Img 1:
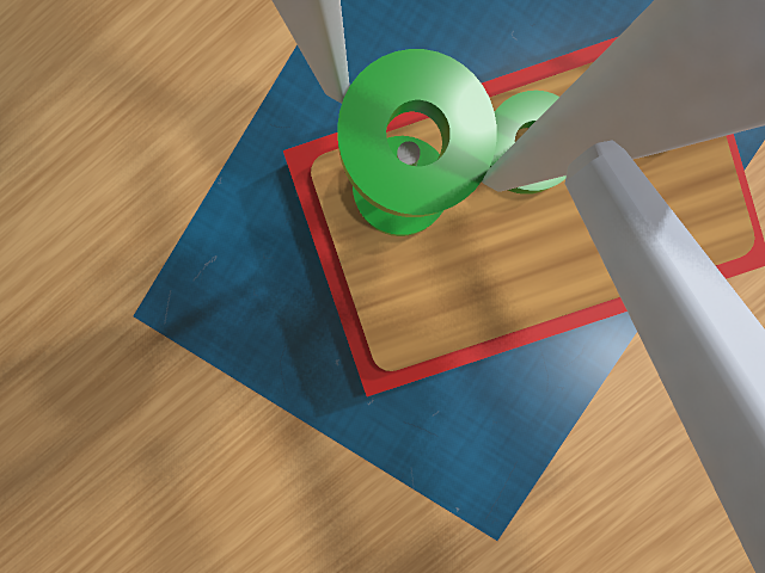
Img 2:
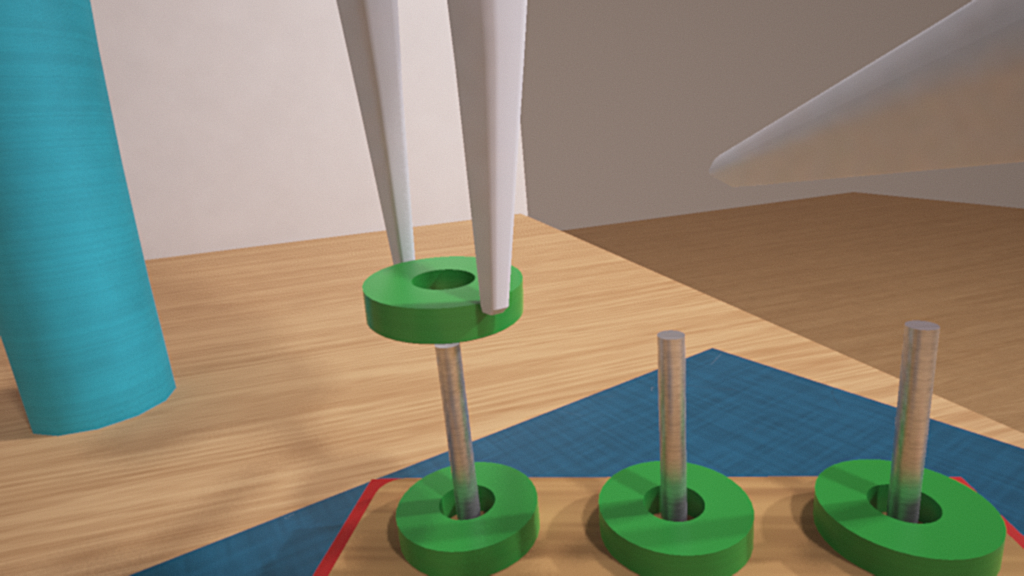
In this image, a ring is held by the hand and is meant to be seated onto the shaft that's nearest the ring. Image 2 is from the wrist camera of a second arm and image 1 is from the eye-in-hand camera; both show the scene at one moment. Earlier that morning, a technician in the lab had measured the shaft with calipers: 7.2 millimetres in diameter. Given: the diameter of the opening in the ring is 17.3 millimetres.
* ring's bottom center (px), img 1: (412, 142)
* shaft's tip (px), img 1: (408, 152)
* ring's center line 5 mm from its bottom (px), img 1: (415, 137)
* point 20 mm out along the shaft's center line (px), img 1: (413, 131)
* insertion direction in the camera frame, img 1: [0.00, -0.05, 1.00]
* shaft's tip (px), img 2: (447, 343)
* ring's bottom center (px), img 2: (445, 311)
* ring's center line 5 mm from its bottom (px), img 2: (444, 294)
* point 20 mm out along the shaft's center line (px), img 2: (438, 274)
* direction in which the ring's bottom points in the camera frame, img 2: [0.03, 0.94, 0.34]
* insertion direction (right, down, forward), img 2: [0.09, 0.96, 0.26]
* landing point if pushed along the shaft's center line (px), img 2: (449, 343)
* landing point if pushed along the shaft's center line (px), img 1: (410, 151)
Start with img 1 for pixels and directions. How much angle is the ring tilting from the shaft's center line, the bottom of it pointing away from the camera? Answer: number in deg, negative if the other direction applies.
1
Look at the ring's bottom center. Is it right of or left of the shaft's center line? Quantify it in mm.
0 mm
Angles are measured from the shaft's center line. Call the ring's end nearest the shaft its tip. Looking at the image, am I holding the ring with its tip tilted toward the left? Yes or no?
Yes
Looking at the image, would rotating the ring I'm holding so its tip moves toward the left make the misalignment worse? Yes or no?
Yes
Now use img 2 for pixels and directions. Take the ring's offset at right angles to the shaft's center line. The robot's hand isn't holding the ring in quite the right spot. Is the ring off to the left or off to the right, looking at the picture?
It's off to the right.
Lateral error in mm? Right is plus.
1 mm
